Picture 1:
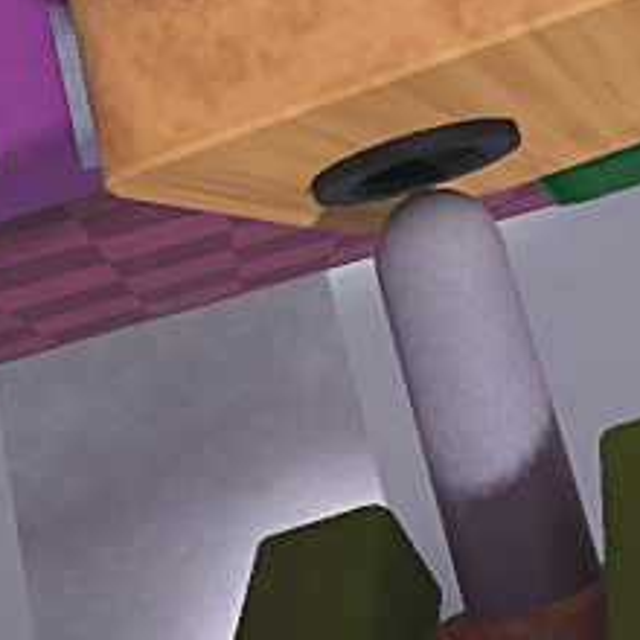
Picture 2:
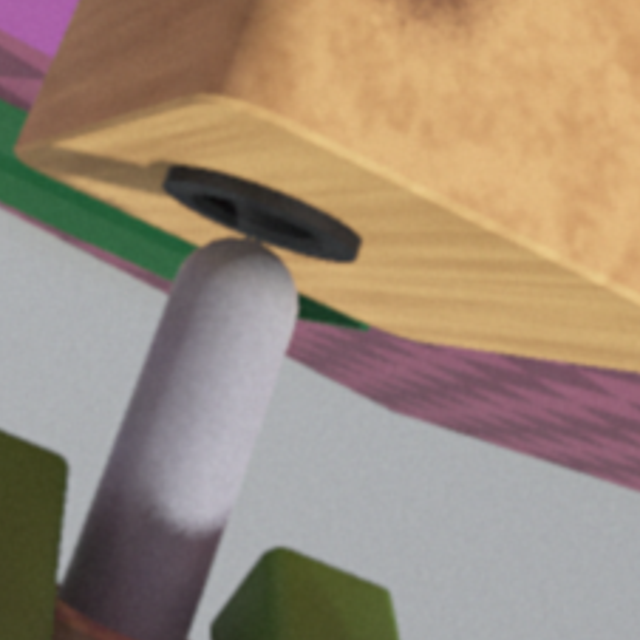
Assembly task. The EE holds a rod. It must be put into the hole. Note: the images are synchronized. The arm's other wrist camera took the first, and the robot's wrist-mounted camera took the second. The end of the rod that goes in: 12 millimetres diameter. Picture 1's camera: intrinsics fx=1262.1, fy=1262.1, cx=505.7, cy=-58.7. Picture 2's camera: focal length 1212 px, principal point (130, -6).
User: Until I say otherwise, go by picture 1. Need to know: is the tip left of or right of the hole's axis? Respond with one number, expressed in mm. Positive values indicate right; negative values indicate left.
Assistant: -0.4
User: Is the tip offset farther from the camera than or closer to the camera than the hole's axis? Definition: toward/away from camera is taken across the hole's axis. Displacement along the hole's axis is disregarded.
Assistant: closer
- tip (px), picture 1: (421, 192)
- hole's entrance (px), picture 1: (420, 172)
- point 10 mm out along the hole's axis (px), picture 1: (449, 276)
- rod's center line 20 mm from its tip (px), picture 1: (483, 411)
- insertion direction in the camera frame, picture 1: [-0.29, -0.90, 0.33]
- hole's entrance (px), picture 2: (257, 222)
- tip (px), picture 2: (255, 242)
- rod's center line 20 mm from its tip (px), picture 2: (182, 447)
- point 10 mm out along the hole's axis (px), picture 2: (222, 320)
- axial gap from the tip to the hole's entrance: 2.1 mm
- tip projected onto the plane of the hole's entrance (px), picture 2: (262, 222)
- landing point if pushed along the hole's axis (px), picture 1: (415, 171)
